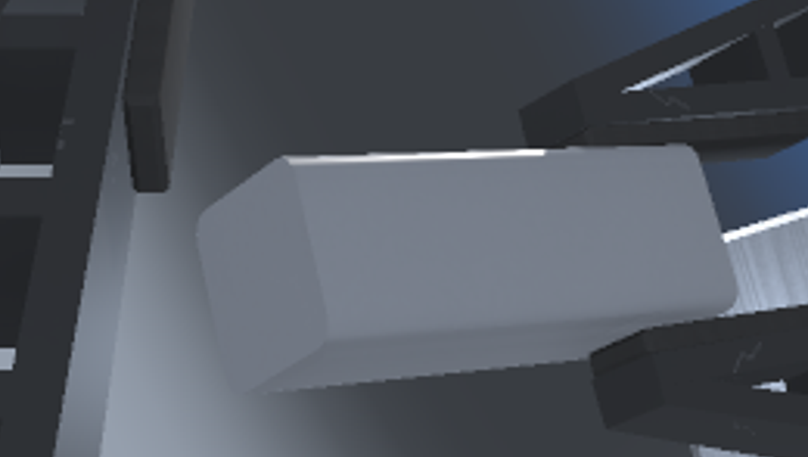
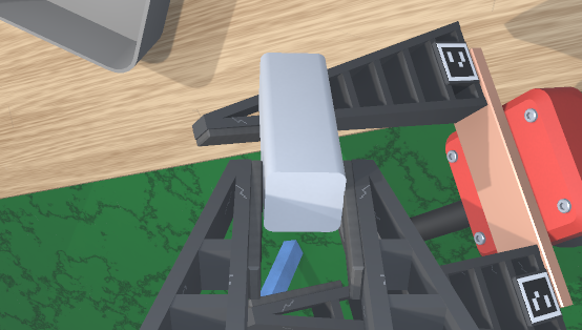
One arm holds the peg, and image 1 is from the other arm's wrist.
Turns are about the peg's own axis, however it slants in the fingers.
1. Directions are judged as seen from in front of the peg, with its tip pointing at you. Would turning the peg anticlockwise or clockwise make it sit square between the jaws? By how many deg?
3 degrees clockwise
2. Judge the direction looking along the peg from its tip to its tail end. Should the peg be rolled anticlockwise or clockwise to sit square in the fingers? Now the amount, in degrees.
3 degrees clockwise
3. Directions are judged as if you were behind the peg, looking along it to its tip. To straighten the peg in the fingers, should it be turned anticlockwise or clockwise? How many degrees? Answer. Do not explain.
3 degrees anticlockwise
